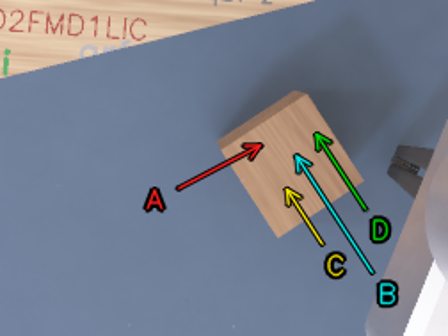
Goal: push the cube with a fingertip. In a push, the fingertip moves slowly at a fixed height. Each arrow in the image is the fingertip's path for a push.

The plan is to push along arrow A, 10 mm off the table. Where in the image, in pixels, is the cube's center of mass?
(286, 160)

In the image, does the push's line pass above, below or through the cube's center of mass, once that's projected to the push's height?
Above it

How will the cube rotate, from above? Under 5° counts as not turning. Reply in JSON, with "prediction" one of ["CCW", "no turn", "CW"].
{"prediction": "CW"}
